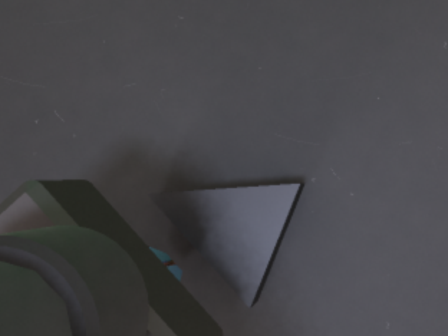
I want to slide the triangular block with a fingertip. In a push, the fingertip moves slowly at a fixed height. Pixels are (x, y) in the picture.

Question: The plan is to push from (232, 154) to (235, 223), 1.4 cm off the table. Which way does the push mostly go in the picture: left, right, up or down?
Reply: down

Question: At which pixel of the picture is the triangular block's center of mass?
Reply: (236, 226)

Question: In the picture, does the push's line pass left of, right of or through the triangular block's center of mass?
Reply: Through it

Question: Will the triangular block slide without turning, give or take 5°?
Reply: Yes.
